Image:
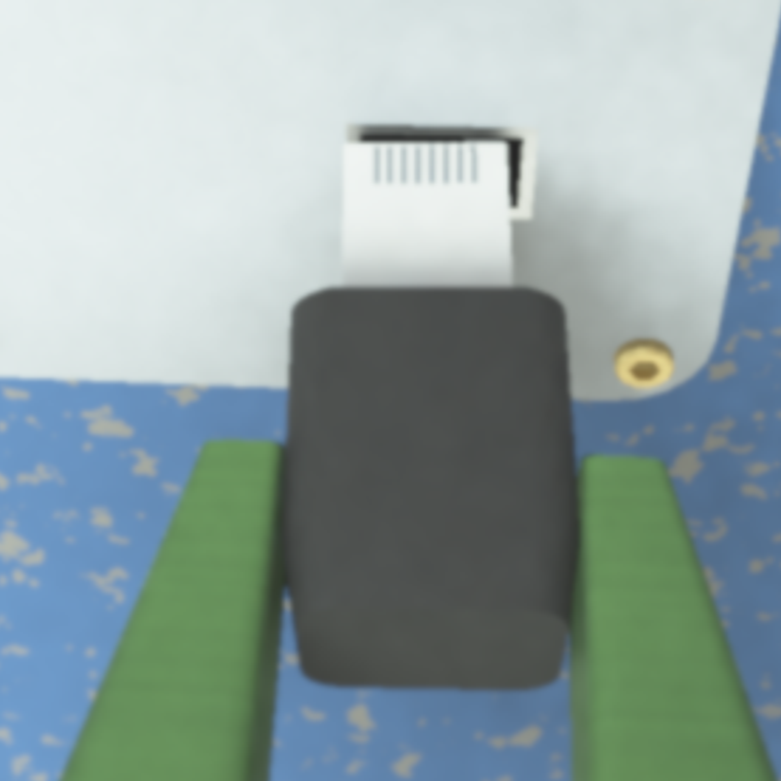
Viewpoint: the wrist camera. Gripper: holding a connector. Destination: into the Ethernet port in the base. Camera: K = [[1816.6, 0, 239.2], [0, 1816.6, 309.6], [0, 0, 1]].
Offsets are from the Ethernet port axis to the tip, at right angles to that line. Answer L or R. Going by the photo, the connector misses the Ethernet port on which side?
L
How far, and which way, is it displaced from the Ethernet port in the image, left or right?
1.2 mm left
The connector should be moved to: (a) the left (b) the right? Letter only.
b
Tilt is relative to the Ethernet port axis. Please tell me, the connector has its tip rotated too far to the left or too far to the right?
Too far to the left.
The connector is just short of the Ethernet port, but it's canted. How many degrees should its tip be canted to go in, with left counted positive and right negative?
-3°
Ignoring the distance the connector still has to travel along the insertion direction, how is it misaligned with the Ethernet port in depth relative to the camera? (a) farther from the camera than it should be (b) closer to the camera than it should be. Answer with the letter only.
b
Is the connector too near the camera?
Yes
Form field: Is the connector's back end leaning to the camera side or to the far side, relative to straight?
The back end leans 9° to the far side.
